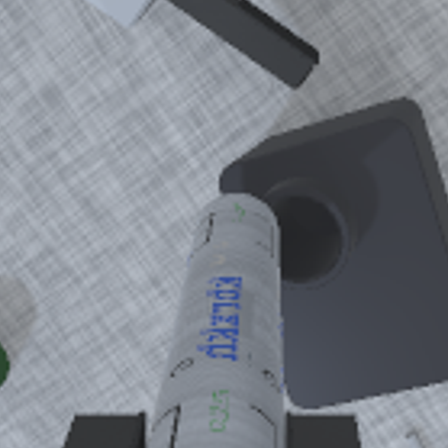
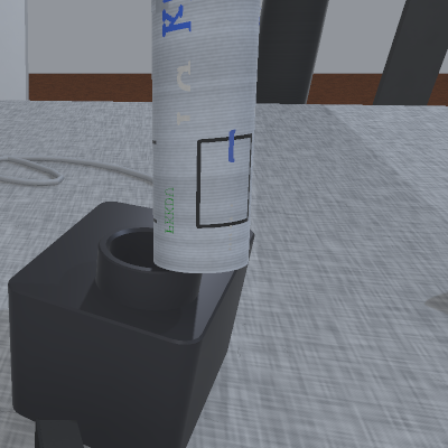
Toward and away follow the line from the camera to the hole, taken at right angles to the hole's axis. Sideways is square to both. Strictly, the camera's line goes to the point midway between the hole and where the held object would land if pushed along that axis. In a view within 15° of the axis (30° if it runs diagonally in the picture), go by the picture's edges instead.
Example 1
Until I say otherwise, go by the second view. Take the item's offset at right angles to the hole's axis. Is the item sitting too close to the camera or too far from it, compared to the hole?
Too close

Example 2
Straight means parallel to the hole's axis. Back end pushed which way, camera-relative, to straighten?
Toward the camera.

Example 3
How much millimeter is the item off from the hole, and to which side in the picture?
11.2 mm to the right

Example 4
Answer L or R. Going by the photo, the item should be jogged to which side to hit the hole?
L

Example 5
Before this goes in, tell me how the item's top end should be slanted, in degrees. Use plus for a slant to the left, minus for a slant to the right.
-8°
